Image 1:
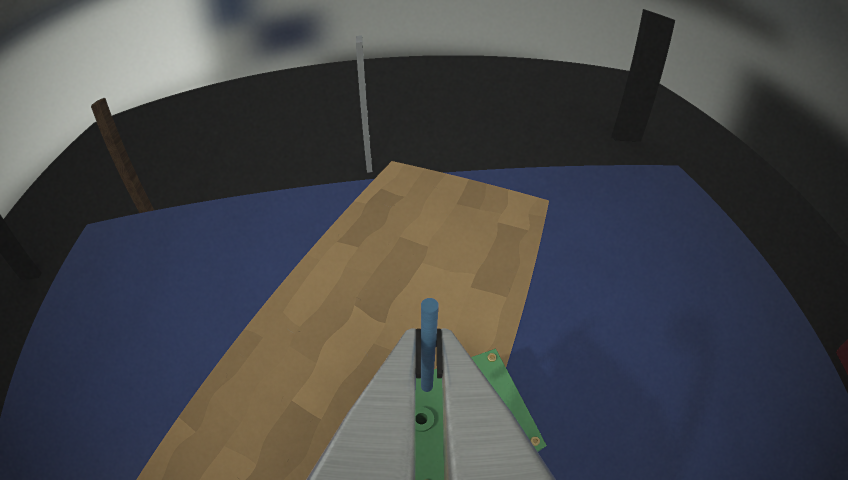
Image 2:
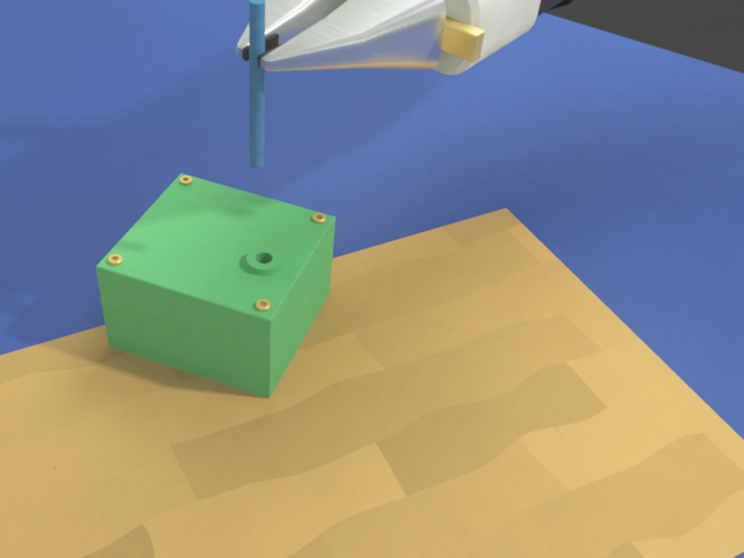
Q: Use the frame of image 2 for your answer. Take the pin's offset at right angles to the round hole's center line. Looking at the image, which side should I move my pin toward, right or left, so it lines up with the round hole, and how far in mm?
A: Right, 2.8 mm
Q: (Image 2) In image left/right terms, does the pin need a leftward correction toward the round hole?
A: No
